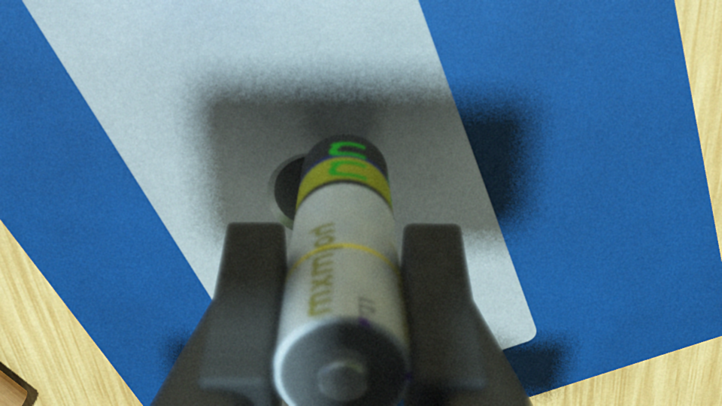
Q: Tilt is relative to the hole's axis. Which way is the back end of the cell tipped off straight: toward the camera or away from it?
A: The back end is tipped toward the camera.
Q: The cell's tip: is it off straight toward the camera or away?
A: Away, by 2°.
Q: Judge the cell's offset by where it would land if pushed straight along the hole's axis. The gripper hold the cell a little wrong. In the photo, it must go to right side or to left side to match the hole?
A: Left side
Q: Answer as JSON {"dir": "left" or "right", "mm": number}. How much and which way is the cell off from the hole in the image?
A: {"dir": "right", "mm": 5.5}
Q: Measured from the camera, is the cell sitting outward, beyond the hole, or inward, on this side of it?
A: Inward
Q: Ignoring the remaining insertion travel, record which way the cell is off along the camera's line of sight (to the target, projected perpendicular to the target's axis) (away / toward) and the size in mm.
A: Toward, 9.2 mm
